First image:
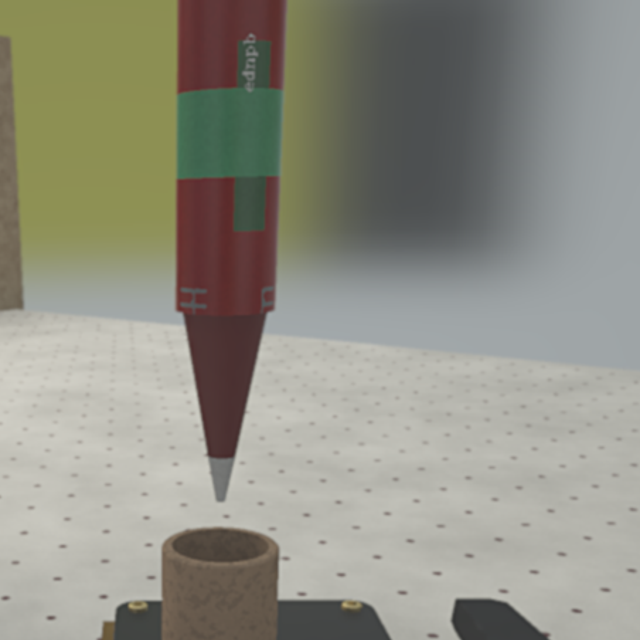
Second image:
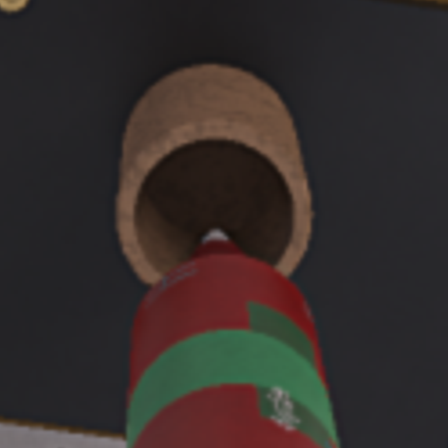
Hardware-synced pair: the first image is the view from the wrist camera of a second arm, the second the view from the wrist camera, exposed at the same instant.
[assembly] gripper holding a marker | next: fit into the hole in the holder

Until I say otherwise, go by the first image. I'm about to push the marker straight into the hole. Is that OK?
Yes. It's lined up and straight, so slide it straight in.
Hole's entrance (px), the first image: (220, 545)
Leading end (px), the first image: (220, 500)
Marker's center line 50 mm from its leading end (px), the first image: (226, 220)
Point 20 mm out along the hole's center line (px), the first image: (221, 442)
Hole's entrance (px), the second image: (214, 218)
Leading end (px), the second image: (215, 238)
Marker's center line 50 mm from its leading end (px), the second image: (227, 398)
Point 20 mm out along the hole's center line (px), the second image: (217, 268)
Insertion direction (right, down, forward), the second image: [-0.01, -0.44, 0.90]
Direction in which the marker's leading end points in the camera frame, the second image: [-0.01, -0.45, 0.90]
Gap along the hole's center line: 8.8 mm
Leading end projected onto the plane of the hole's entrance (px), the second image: (214, 217)
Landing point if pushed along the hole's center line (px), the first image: (219, 545)
